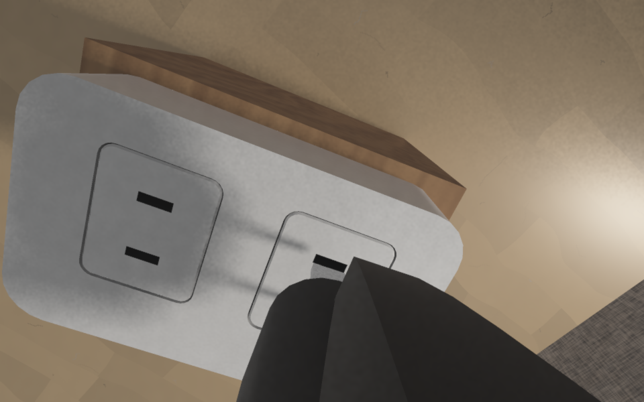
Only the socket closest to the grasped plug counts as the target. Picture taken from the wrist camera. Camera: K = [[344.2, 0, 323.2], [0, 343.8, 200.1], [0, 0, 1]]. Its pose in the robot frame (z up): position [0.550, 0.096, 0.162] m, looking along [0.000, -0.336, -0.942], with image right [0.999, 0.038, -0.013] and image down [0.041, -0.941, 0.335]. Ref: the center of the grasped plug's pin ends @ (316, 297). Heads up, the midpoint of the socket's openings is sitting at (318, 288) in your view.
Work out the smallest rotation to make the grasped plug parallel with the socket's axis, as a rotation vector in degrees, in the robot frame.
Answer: [1, -1, 0]

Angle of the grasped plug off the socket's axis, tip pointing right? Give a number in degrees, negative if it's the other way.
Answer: -1

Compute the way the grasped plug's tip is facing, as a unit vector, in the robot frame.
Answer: [-0.01, -0.01, -1.00]

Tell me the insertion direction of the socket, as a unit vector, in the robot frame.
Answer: [0.00, 0.00, -1.00]

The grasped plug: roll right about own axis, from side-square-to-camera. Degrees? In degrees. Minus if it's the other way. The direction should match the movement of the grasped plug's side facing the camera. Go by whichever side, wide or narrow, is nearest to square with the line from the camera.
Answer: +18

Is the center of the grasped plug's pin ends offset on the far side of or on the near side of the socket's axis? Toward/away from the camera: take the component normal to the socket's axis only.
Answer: Near side

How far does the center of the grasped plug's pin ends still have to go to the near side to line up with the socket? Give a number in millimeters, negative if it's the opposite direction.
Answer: -2

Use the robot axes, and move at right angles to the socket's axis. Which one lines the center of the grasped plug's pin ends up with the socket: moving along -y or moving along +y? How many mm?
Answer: 2 mm -y
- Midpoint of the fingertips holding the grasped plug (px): (323, 391)
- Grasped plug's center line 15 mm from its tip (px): (314, 354)
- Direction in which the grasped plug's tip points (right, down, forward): [0.00, -0.33, 0.95]

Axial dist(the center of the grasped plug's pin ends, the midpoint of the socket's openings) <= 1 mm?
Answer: No
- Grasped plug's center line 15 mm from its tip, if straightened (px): (313, 355)
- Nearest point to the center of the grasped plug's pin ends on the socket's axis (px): (318, 304)
